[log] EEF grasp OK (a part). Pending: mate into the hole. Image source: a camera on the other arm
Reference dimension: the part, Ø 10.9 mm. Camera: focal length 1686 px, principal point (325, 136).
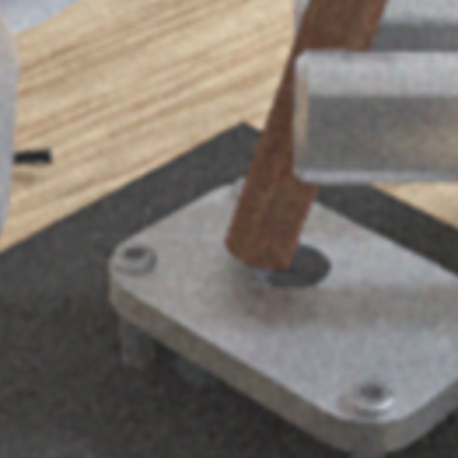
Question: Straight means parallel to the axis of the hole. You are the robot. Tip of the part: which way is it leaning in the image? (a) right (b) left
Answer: b
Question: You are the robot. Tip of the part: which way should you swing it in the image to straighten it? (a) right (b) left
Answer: a
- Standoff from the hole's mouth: 1.6 mm
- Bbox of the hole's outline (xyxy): [253, 243, 331, 289]
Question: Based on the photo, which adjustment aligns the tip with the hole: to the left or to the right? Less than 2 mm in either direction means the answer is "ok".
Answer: Right
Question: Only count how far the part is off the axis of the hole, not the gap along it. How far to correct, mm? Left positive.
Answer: -5.6 mm
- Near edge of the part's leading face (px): (256, 269)
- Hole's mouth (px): (292, 265)
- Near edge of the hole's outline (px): (292, 289)
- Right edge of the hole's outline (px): (331, 266)
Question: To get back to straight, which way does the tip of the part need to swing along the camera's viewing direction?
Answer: Away from the camera
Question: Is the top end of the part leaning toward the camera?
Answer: No
